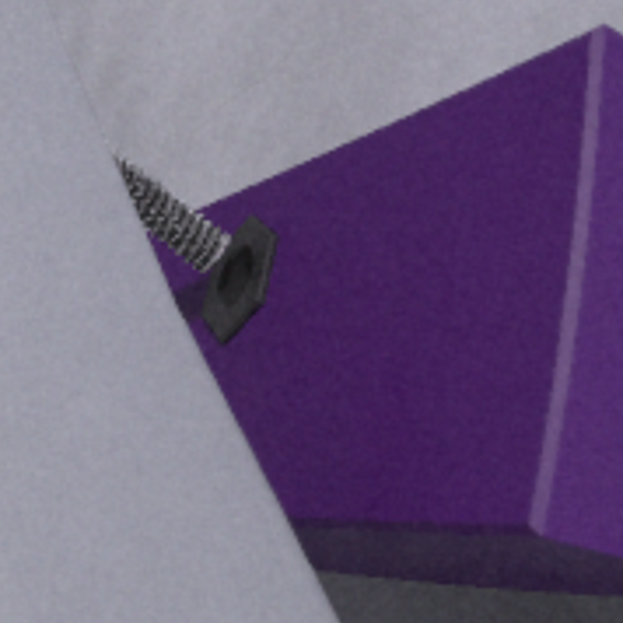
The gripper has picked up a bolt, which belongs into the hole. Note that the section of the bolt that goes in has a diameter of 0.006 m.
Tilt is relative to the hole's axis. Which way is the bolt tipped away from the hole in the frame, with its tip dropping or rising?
dropping

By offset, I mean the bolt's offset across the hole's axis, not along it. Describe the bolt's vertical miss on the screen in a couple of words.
Too far up

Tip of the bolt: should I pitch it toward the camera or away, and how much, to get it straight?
Away, 14°

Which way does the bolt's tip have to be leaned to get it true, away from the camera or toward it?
Away
